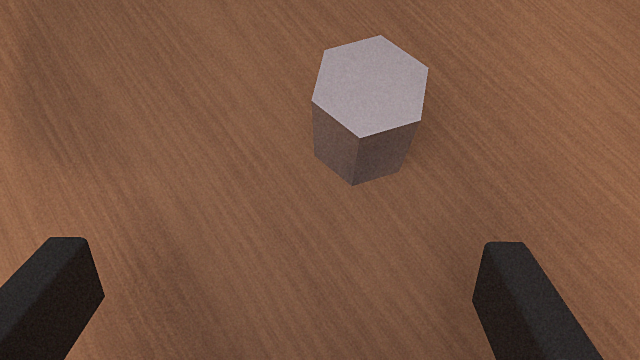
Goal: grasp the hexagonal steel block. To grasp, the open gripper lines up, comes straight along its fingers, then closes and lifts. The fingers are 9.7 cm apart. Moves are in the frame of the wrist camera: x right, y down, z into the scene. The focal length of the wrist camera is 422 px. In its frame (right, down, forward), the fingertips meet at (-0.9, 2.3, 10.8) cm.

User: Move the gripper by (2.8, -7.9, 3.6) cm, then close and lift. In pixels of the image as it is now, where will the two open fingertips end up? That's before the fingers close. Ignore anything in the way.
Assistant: (234, 15) and (519, 16)

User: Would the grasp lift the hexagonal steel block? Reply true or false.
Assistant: false

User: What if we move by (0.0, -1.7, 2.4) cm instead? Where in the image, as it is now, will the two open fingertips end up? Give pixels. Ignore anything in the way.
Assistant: (138, 199) and (448, 202)

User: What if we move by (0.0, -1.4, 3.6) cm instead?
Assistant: (153, 204) and (437, 207)
